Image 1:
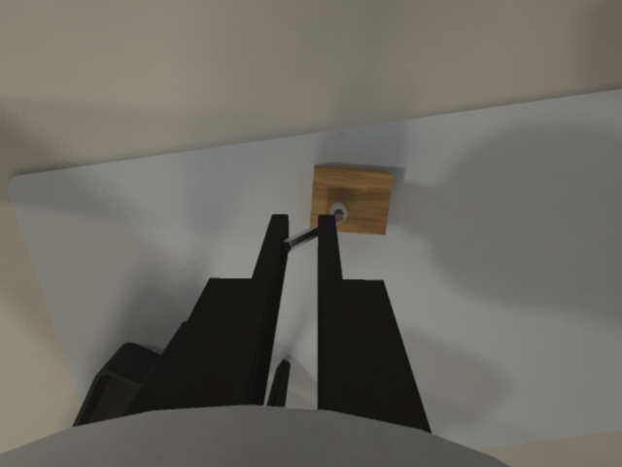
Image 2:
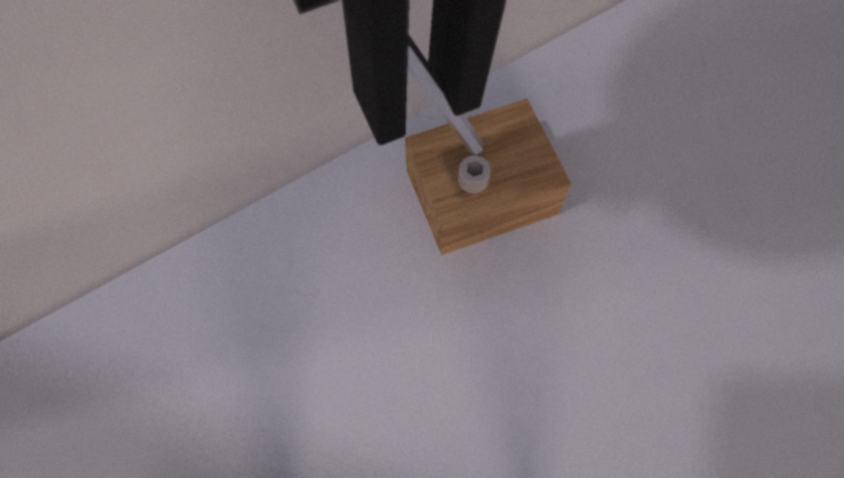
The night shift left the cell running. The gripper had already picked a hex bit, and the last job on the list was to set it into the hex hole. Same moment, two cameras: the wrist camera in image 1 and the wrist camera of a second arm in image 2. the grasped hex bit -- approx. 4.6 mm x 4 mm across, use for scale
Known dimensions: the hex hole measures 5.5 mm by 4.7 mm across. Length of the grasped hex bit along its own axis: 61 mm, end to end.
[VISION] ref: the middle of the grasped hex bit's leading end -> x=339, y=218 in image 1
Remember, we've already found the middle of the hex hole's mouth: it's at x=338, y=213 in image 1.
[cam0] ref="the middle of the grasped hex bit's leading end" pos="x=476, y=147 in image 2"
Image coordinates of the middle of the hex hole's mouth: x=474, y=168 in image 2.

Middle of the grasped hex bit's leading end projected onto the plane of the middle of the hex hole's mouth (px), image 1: x=338, y=213

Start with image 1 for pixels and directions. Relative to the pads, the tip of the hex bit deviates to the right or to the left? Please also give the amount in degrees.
Right, 21°
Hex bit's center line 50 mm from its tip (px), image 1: x=299, y=239
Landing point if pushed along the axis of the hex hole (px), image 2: x=473, y=168
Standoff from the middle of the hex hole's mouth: 1.19 cm
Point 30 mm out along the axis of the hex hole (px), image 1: x=342, y=228
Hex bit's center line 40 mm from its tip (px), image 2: x=425, y=76

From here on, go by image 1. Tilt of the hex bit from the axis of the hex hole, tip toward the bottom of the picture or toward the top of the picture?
Down

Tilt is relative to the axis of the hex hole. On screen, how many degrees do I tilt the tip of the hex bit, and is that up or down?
3°, up

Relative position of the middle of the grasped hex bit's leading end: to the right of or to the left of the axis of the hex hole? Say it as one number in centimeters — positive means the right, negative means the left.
-0.02

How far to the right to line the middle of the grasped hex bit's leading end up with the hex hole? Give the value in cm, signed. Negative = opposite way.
+0.02
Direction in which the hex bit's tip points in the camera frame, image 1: [0.35, -0.19, 0.92]
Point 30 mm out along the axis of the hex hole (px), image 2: x=482, y=110

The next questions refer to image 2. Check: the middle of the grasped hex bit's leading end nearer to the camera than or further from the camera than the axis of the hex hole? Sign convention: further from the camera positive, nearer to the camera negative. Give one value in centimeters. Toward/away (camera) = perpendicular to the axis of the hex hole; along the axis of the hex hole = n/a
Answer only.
0.00
